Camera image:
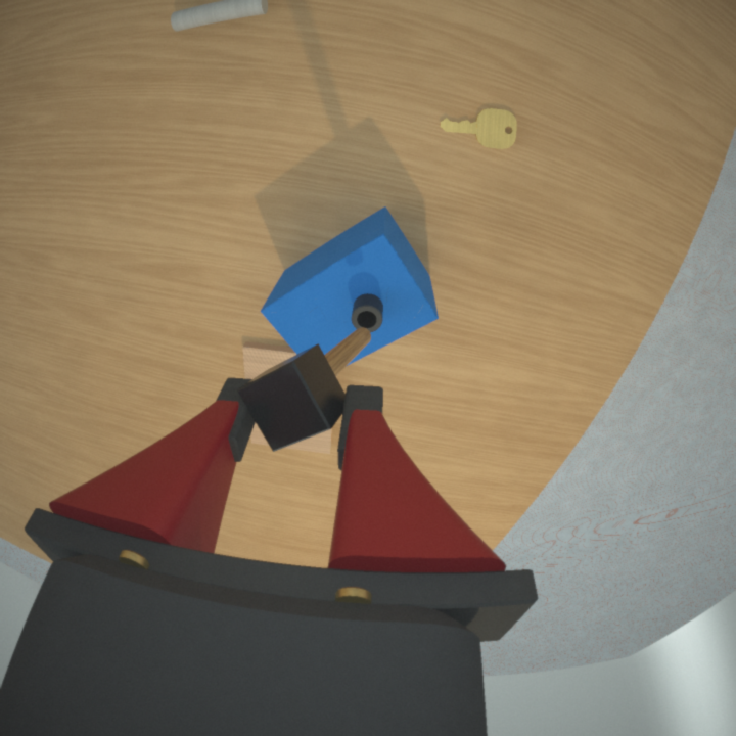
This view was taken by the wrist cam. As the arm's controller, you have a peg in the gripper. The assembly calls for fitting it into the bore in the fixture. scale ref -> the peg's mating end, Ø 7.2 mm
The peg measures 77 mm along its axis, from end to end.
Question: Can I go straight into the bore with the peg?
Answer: Not yet. Tilt the peg's tail end 12° to the right and 17° away from the viewer, pivoting on its tip. Shift the peg 0.10 cm to the right and 0.06 cm toward the viewer. Then push it straight in.
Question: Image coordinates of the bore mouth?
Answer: (366, 319)
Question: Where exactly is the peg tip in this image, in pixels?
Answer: (362, 336)
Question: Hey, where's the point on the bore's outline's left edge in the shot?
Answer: (356, 318)
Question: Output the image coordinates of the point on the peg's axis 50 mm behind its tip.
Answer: (320, 374)
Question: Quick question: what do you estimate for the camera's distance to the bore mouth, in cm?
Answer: 17.3 cm
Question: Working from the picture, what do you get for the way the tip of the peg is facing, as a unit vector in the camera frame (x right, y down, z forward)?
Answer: [0.21, -0.28, 0.94]
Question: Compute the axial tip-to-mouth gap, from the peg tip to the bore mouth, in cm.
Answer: 1.27 cm
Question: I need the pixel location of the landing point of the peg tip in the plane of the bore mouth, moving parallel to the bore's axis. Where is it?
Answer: (364, 320)
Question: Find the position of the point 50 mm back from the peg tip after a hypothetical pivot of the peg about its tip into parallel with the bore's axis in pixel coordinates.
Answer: (352, 423)
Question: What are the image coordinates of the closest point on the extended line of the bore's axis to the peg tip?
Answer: (365, 335)
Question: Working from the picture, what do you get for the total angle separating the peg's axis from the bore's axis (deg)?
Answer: 21°
